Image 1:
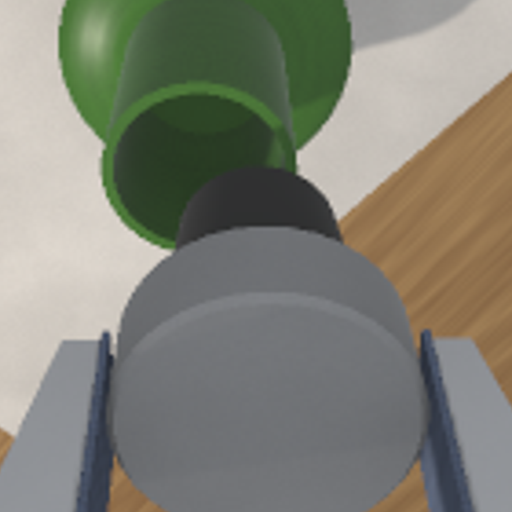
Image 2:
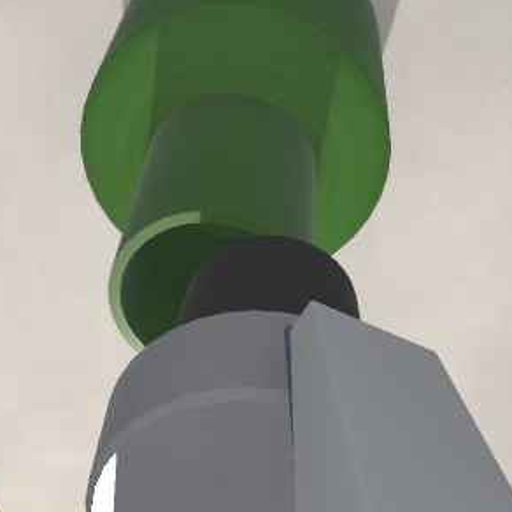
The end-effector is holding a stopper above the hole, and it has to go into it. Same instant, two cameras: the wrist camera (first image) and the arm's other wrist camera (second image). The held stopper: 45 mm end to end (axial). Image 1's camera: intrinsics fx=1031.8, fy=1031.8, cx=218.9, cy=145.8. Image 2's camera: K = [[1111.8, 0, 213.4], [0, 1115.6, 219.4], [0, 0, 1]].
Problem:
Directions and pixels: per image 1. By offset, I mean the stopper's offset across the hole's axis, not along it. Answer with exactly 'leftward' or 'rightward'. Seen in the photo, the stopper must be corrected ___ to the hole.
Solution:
leftward
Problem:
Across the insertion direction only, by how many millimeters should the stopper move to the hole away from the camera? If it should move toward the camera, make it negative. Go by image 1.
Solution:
-6.6 mm
